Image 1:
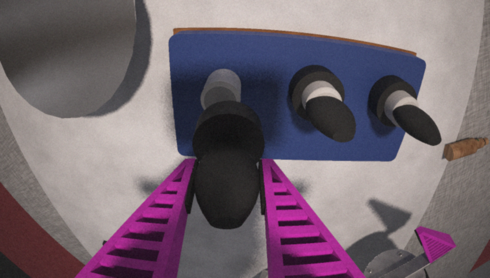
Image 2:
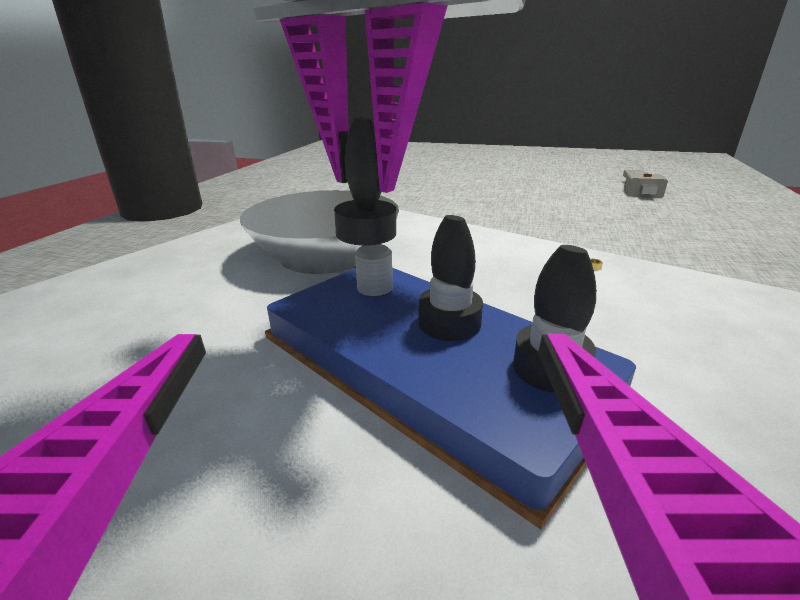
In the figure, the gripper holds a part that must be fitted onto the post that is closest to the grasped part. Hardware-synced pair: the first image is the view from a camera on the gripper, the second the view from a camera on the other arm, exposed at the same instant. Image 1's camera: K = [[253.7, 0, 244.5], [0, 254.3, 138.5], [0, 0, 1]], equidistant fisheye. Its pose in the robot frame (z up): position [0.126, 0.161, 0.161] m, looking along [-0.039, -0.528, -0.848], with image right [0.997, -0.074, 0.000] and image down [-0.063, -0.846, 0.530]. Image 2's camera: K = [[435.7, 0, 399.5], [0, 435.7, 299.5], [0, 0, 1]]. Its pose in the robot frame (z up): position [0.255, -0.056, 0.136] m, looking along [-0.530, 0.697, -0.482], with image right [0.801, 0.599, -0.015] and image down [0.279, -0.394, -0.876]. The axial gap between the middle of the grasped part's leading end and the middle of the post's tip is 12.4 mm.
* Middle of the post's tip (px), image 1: (220, 101)
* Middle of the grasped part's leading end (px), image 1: (229, 130)
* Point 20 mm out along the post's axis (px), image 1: (215, 120)
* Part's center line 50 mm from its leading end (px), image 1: (226, 211)
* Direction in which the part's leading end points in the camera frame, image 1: [-0.03, -0.53, 0.85]
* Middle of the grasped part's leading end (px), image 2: (366, 233)
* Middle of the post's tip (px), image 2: (373, 248)
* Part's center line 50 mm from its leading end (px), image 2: (363, 129)
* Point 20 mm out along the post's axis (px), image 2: (371, 213)
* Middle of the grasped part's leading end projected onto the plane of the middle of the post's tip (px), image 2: (367, 256)
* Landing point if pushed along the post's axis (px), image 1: (230, 118)
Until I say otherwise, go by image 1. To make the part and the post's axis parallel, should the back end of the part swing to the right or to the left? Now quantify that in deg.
Left, 2°
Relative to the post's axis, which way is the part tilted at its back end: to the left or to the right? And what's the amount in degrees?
Right, 2°
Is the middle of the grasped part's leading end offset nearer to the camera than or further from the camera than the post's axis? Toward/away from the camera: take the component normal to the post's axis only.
Further
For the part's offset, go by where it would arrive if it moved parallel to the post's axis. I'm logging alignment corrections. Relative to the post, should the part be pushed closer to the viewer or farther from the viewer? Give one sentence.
It should be pushed closer to the viewer.
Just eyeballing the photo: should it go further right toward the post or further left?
It should go further left.
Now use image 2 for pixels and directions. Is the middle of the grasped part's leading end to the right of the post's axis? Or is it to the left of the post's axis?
Left
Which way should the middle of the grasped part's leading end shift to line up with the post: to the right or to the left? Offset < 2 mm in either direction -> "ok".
Right
